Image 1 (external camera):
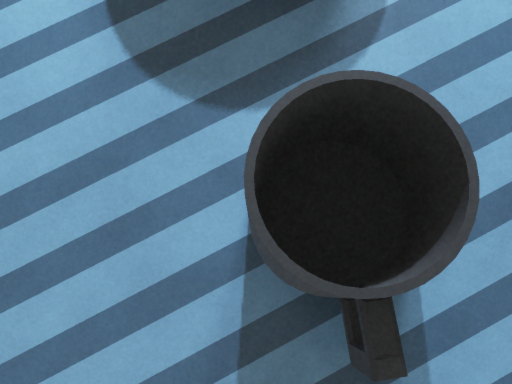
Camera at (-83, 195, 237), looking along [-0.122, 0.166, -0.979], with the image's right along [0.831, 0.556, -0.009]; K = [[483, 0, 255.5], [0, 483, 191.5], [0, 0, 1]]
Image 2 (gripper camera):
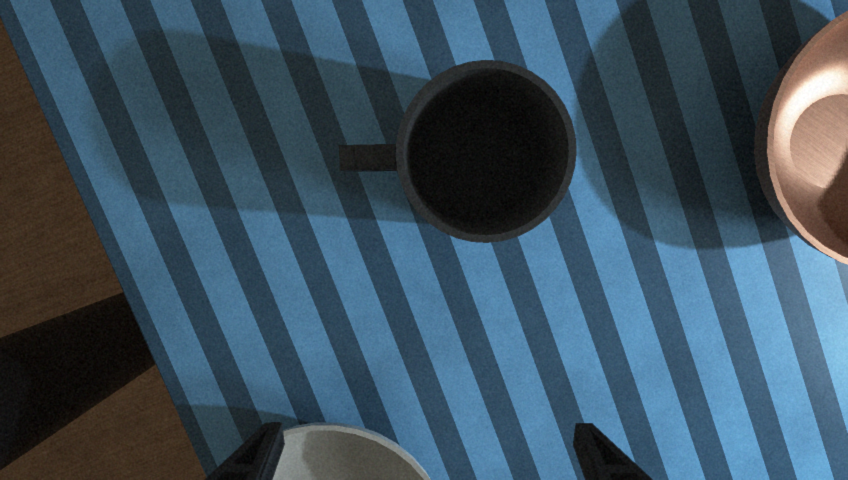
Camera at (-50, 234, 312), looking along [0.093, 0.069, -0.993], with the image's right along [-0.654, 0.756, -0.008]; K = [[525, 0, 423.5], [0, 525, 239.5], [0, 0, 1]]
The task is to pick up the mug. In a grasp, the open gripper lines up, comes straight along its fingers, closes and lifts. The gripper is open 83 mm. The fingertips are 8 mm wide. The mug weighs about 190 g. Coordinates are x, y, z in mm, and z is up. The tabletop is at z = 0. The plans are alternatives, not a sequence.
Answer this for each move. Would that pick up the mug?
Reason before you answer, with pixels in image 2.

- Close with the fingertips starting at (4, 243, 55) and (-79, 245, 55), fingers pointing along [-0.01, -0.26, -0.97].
Open fingertips: (369, 273) and (483, 148)
Their height above the table: 55 mm
Way in: clear.
The fingers overlap it by 23 mm from their tips.
Width at the pads: 3 mm
Once gripped, the pads press on it head-on.
Weight: about 190 g
Center of mass: (465, 157)
The pads can hold that.
Answer: Yes

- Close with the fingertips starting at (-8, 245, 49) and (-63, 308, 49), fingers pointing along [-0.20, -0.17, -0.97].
Open fingertips: (390, 256) and (554, 256)
Their height above the table: 49 mm
Way in: clear.
Between the pads: nothing. They close 7 mm to the side of it.
Answer: No

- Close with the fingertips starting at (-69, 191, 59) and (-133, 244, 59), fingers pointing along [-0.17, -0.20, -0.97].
Open fingertips: (385, 87) and (560, 57)
Their height above the table: 59 mm
Way in: clear.
The fingers overlap it by 19 mm from their tips.
They meet a corner or a slope.
That's too steep for friction to hold.
Answer: No

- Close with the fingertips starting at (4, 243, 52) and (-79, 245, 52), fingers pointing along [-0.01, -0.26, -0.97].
Open fingertips: (370, 272) and (482, 148)
Their height above the table: 52 mm
Way in: clear.
The fingers overlap it by 26 mm from their tips.
Width at the pads: 3 mm
Once gripped, the pads press on it about 10° from head-on.
Weight: about 190 g
Center of mass: (465, 157)
The pads can hold that.
Answer: Yes

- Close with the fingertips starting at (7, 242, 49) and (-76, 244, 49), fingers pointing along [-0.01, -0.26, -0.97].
Open fingertips: (367, 274) and (477, 151)
Their height above the table: 49 mm
Way in: clear.
The fingers overlap it by 28 mm from their tips.
Width at the pads: 3 mm
Once gripped, the pads press on it about 10° from head-on.
Weight: about 190 g
Center of mass: (465, 157)
The pads can hold that.
Answer: Yes
